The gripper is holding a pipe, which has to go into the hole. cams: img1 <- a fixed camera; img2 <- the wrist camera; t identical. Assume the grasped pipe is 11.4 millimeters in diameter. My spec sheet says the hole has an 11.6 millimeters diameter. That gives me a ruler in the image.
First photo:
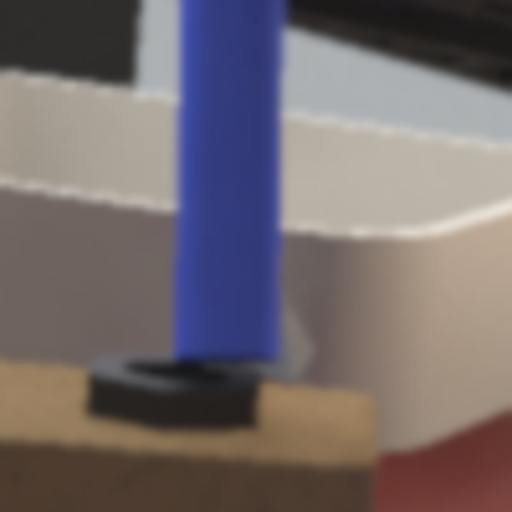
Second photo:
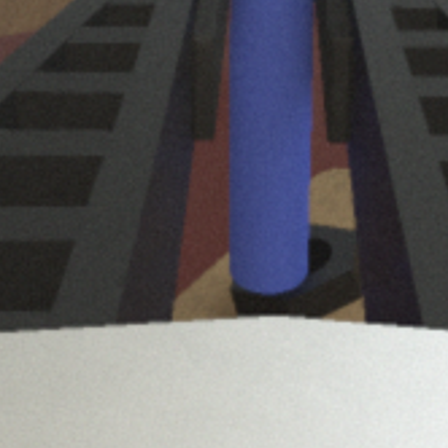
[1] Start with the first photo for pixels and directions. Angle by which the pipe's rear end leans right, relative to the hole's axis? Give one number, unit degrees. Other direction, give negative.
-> -3.9
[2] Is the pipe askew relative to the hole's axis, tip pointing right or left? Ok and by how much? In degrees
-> right, 3.9°
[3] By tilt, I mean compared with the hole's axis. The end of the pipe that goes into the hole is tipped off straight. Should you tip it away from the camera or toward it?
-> away
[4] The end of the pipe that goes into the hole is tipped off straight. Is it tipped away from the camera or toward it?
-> toward
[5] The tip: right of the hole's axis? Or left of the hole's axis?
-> right
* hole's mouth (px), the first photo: [176, 370]
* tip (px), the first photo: [226, 359]
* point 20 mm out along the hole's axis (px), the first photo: [191, 190]
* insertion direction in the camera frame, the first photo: [-0.10, 0.98, 0.15]
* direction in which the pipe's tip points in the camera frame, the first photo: [0.00, 0.99, -0.11]
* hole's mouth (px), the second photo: [294, 259]
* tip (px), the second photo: [268, 268]
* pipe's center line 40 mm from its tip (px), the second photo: [272, 15]
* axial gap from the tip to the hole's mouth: 1.8 mm
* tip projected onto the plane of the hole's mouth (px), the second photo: [271, 278]
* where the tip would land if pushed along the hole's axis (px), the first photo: [224, 375]
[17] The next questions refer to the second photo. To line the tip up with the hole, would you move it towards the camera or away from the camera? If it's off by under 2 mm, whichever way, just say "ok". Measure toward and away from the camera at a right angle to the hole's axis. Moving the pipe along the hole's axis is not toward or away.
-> away
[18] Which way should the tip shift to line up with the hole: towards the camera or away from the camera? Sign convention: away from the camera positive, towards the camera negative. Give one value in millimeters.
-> 3.4
